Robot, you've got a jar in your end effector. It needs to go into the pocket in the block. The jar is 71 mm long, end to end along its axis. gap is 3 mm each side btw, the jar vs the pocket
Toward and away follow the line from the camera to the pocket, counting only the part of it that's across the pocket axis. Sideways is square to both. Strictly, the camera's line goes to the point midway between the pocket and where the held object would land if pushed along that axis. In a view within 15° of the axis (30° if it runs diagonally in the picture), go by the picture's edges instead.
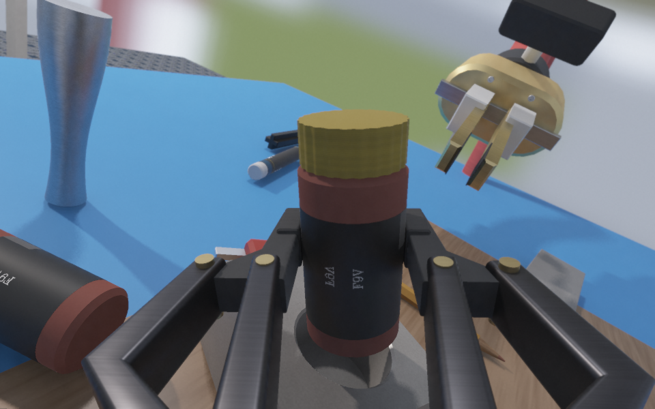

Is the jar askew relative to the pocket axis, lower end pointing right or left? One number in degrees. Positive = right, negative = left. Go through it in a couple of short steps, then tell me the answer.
Lower end at (352, 326)
50 mm back along its center line: (352, 190)
If it were straight, that would be at (415, 201)
The difference has a component of 59.8 px left
At about 3.48 px/mm, that's 59.8 / 3.48 = 17.2 mm
Its back end leans asin(17.2 / 50) = 20° that way, so its lower end points right
So: 20
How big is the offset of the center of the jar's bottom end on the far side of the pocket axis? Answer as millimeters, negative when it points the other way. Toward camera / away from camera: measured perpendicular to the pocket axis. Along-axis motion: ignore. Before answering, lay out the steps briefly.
Lower end at (352, 326), pocket at (345, 340)
Gap along the axis ≈ 9.7 mm
Pushed straight in, it lands at (342, 346)
Its miss has a component of 6.5 px towards the camera
Scale that way ≈ 1.94 px/mm
Offset = 6.5 / 1.94 = 3.4 mm
So: -3.4
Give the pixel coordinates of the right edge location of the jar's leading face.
(391, 336)
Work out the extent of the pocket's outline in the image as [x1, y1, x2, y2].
[296, 303, 392, 386]
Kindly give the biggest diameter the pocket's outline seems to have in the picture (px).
106 px
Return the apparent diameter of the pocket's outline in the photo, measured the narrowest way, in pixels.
71 px
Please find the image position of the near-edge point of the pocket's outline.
(327, 376)
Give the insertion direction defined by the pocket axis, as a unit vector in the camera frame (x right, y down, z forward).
[-0.33, 0.85, 0.40]
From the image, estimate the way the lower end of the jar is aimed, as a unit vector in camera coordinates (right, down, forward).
[0.03, 0.92, 0.40]
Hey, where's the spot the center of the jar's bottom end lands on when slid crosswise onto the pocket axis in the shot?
(355, 320)
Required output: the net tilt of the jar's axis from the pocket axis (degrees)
21 deg
